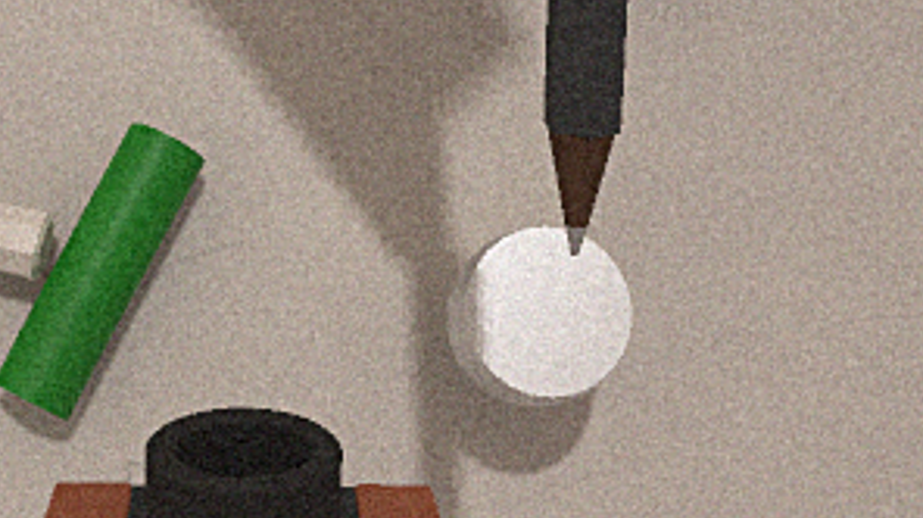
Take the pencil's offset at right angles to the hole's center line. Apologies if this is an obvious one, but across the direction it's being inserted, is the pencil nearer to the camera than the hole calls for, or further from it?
further
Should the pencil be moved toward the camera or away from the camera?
toward the camera
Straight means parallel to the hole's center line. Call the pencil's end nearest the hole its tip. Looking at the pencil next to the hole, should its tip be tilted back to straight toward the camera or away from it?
Its tip should be tilted back toward the camera.
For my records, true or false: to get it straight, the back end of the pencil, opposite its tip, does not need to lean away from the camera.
False
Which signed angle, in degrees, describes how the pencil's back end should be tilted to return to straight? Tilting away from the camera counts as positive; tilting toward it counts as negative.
+4°
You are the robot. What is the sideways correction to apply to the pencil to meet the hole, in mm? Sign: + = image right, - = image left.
-27.2 mm
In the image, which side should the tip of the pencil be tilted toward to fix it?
Left
